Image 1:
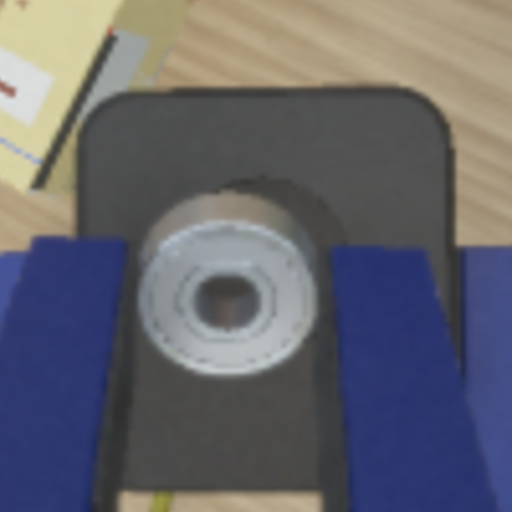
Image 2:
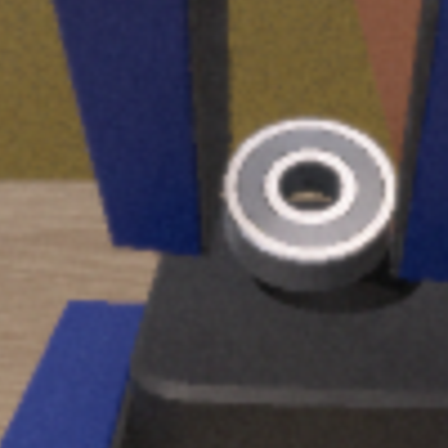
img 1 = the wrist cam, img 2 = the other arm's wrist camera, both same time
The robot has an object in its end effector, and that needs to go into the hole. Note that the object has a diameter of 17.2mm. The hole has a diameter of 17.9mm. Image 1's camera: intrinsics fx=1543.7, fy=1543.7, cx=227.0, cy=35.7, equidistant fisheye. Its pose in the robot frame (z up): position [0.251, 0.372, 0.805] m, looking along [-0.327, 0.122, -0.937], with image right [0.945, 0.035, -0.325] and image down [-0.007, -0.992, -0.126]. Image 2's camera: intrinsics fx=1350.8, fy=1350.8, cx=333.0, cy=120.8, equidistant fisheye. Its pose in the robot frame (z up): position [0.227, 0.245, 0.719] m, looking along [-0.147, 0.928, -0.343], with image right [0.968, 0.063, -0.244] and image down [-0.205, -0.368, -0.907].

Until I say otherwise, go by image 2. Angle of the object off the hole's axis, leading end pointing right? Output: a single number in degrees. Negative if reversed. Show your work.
Leading end at [308, 219]
10 mm back along its center line: [311, 160]
If it were straight, that would be at [310, 128]
The difference has a component of 2.5 px right
At about 10.32 px/mm, that's 2.5 / 10.32 = 0.2 mm
Its back end leans asin(0.2 / 10) = 1° that way, so its leading end points left
=> -1

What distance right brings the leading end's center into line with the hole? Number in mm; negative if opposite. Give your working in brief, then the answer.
Leading end at [308, 219], hole at [337, 270]
Gap along the axis ≈ 6.0 mm
Pushed straight in, it lands at [308, 271]
Its miss has a component of 29.4 px left
Scale that way ≈ 9.68 px/mm
Offset = 29.4 / 9.68 = 3.0 mm
=> 3.0

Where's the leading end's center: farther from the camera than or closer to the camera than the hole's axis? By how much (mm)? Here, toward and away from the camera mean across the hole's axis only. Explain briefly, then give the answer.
Leading end at [308, 219], hole at [337, 270]
Gap along the axis ≈ 6.0 mm
Pushed straight in, it lands at [308, 271]
Its miss has a component of 1.0 px closer to the camera
Scale that way ≈ 4.55 px/mm
Offset = 1.0 / 4.55 = 0.2 mm
=> Closer, 0.2 mm

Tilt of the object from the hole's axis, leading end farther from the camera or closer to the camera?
Farther
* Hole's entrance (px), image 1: [261, 266]
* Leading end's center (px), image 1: [228, 270]
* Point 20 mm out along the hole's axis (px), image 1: [252, 271]
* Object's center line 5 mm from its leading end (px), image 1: [227, 298]
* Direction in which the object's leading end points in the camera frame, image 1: [0.02, -0.38, 0.92]
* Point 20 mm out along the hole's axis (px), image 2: [342, 89]
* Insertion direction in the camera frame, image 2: [-0.02, 0.93, 0.37]
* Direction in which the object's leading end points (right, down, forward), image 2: [-0.04, 0.62, 0.78]
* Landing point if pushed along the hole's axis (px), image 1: [231, 268]
